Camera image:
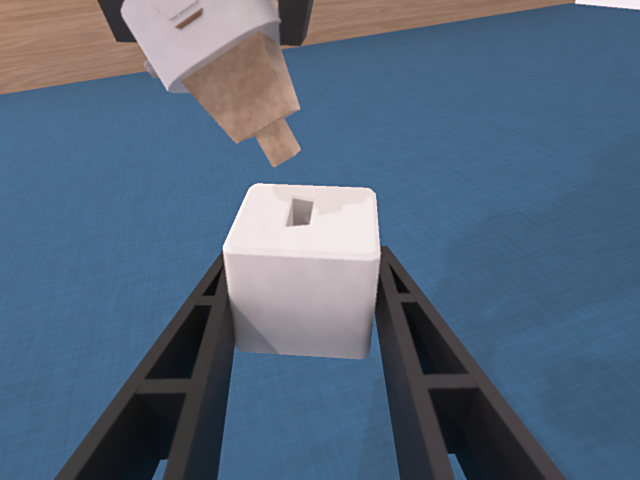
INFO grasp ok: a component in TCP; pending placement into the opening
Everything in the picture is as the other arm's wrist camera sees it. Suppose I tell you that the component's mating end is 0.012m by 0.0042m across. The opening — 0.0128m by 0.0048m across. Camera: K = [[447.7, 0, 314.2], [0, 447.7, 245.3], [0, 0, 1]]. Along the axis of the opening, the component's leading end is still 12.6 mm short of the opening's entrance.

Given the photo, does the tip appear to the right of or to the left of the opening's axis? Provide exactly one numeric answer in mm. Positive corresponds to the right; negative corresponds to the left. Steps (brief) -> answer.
Tip at [288, 157], opening at [300, 210]
Gap along the axis ≈ 12.6 mm
Pushed straight in, it lands at [290, 215]
Its miss has a component of 10.4 px to the left
Scale that way ≈ 4.84 px/mm
Offset = 10.4 / 4.84 = 2.1 mm
Answer: -2.1
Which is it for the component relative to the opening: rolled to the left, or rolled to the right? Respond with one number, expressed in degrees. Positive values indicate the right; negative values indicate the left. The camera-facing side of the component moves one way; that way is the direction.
3
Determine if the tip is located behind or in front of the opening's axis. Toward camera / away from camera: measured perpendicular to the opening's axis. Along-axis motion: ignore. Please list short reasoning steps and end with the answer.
Tip at [288, 157], opening at [300, 210]
Gap along the axis ≈ 12.6 mm
Pushed straight in, it lands at [290, 215]
Its miss has a component of 4.8 px toward the viewer
Scale that way ≈ 2.39 px/mm
Offset = 4.8 / 2.39 = 2.0 mm
Answer: in front
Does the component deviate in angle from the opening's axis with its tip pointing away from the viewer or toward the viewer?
toward
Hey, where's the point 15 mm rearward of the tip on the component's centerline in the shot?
[247, 84]
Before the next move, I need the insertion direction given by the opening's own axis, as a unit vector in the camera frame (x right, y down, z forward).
[-0.01, 0.83, 0.55]
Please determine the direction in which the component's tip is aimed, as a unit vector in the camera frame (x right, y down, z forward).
[0.49, 0.84, 0.23]
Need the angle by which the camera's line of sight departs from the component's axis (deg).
88
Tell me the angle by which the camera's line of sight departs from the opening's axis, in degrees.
61
